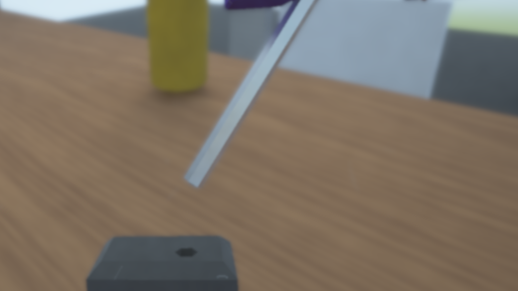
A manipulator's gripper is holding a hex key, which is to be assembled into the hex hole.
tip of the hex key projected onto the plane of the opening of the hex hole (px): (194, 257)
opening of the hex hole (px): (186, 252)
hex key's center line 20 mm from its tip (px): (261, 72)
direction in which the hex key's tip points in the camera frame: [-0.52, 0.85, 0.08]
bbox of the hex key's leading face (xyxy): [183, 178, 200, 189]
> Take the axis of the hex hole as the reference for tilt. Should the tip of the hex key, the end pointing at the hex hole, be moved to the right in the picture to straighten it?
Yes
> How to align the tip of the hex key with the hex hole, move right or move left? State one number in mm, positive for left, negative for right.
1.3
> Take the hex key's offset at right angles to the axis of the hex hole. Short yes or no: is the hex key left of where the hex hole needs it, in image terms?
No
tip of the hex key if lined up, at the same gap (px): (183, 180)
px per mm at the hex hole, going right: 6.1
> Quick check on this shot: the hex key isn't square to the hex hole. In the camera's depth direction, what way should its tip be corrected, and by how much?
Away from the camera, 5°
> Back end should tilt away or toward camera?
toward
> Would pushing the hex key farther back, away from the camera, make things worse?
No
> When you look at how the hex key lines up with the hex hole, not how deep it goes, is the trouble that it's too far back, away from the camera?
No
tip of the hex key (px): (192, 183)
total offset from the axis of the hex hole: 2.5 mm
